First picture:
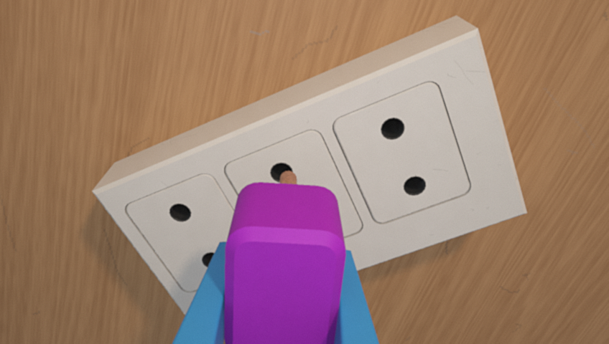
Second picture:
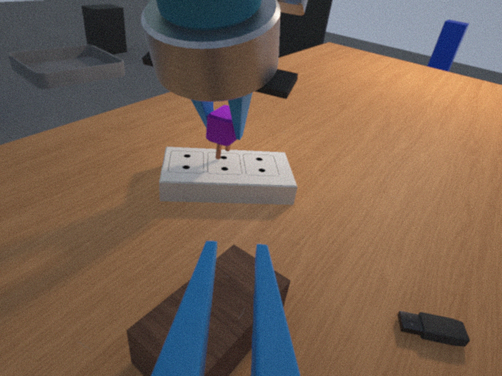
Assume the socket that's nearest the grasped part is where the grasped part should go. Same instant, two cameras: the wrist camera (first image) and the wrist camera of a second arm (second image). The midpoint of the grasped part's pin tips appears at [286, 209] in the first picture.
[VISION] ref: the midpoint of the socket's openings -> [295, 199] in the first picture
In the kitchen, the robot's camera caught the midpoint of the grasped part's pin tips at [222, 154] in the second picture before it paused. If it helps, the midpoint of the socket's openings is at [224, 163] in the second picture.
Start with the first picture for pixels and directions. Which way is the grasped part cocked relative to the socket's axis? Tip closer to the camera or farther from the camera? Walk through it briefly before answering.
If it were straight, the grasped part would be seen about 32° from end-on
It's seen about 29° from end-on
Its back end leans 32 - 29 = 3° closer to the camera, so its tip points farther from the camera
Answer: farther

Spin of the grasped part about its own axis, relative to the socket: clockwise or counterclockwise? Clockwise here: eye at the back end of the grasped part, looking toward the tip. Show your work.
Across its tip, its midline runs from [278, 209] to [294, 209]
Matched to the socket, that would run from [279, 212] to [293, 206]
So it's rolled about 28° clockwise
Answer: clockwise

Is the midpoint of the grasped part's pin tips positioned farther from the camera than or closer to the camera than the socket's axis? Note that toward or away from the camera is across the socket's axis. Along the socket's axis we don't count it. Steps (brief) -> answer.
The first picture: tip at [286, 209], socket at [295, 199]
The second picture: tip at [222, 154], socket at [224, 163]
Let g be the gap along the axis, d the offset away from the first picture's camera, and s the offset to the right in the first picture
s ≈ -2.5 mm
In the first picture it looks 2.7 mm out along the axis: 0.51 g + 0.86 d + 0.02 s = 2.7
In the second picture it looks 7.3 mm out along the axis: 0.86 g - 0.48 d - 0.19 s = 7.3
Solving: g = 7.3 mm, d = -1.1 mm
Answer: closer
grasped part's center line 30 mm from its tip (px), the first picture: [283, 277]
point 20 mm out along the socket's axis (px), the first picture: [294, 240]
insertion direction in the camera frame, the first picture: [0.00, -0.46, 0.89]
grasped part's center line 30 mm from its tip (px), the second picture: [226, 122]
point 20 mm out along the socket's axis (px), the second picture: [225, 142]
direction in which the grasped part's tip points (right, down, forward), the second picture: [-0.14, 0.84, 0.52]
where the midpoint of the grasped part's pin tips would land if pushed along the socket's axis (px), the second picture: [222, 161]
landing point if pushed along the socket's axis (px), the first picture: [287, 195]
